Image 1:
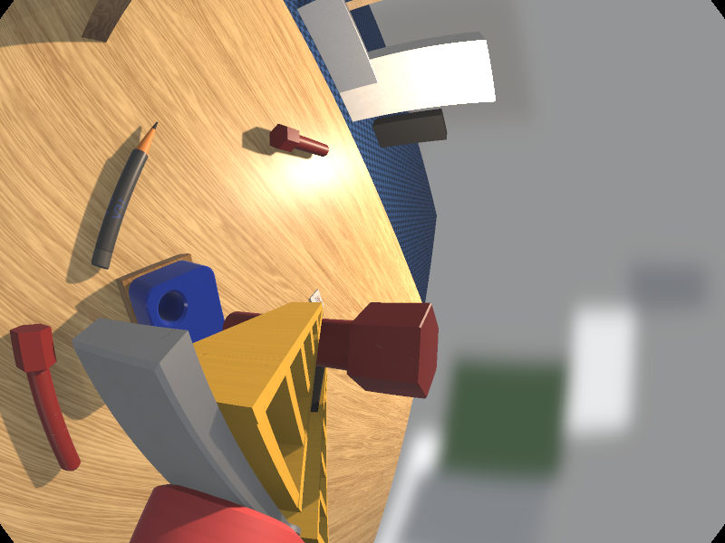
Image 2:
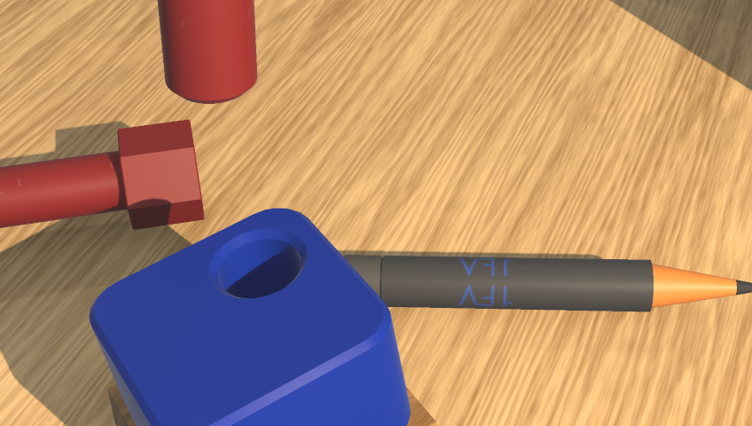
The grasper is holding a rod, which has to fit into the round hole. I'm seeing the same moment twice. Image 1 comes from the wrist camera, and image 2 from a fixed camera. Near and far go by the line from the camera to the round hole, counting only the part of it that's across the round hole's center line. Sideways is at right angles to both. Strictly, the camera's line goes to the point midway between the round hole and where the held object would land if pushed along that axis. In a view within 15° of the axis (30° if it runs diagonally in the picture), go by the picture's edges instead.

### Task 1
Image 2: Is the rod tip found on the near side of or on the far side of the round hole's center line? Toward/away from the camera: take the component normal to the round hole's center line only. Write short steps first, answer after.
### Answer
Image 2: tip at (212, 85), round hole at (257, 262)
Image 1: tip at (235, 329), round hole at (172, 308)
Let g be the gap along the axis, d the offset away from image 2's camera, and s the offset to the right in image 2
s ≈ 1.6 mm
In image 2 it looks 41.0 mm out along the axis: 0.75 g + 0.66 d = 41.0
In image 1 it looks 36.9 mm out along the axis: 0.52 g - 0.72 d - 0.46 s = 36.9
Solving: g = 61.5 mm, d = -7.8 mm
Answer: Near side
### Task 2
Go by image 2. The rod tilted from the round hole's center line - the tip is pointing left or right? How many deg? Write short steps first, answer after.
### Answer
Tip at (212, 85)
10 mm back along its center line: (209, 45)
If it were straight, that would be at (201, 48)
The difference has a component of 8.6 px right
At about 4.58 px/mm, that's 8.6 / 4.58 = 1.9 mm
Its back end leans asin(1.9 / 10) = 11° that way, so its tip points left
Answer: Left, 11°
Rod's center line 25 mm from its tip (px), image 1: (264, 334)
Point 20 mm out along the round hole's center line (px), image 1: (186, 315)
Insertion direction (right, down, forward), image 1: [-0.91, -0.15, 0.38]
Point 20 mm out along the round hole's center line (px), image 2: (240, 205)
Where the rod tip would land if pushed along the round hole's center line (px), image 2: (269, 279)
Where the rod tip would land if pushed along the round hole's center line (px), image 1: (181, 304)
